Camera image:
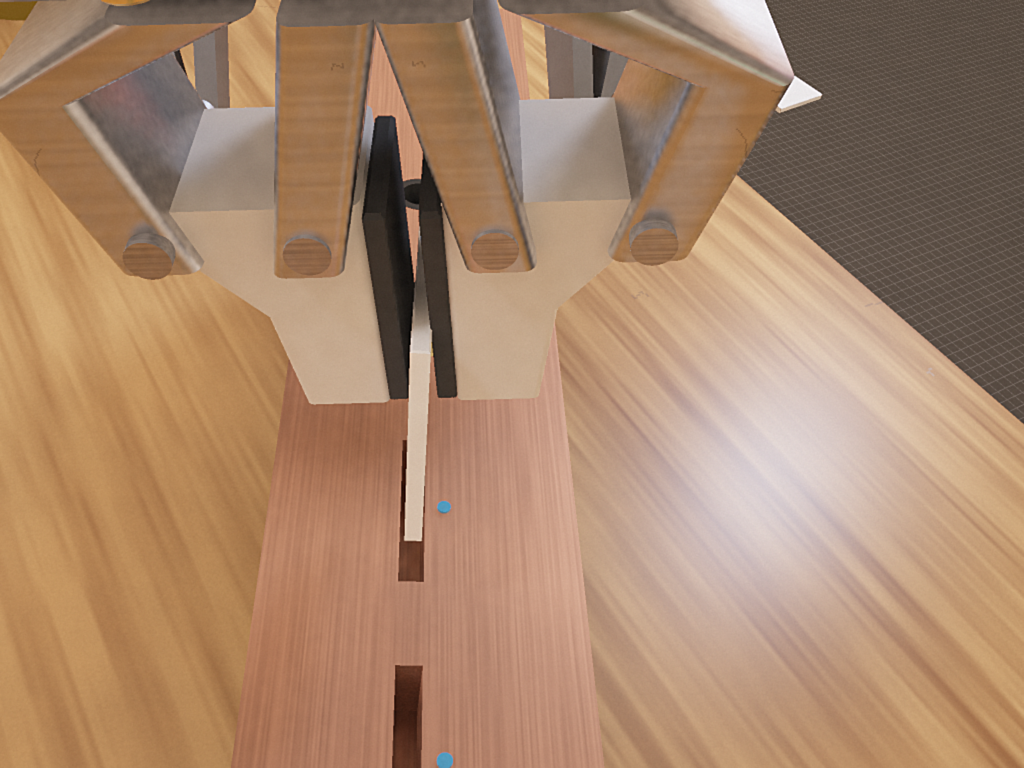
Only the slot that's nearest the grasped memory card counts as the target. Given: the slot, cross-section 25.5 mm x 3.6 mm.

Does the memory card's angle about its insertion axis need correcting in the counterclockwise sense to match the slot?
Yes.
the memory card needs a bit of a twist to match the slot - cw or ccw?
ccw
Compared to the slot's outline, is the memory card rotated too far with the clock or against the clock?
with
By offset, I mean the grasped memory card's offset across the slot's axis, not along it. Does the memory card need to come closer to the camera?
No.
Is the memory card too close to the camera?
Yes.
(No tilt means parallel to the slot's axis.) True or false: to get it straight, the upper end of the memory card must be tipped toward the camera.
True
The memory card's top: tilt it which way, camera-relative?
Toward the camera.
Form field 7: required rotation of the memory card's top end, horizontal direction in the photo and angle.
Right, 2°
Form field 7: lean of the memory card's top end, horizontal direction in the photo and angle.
Left, 2°
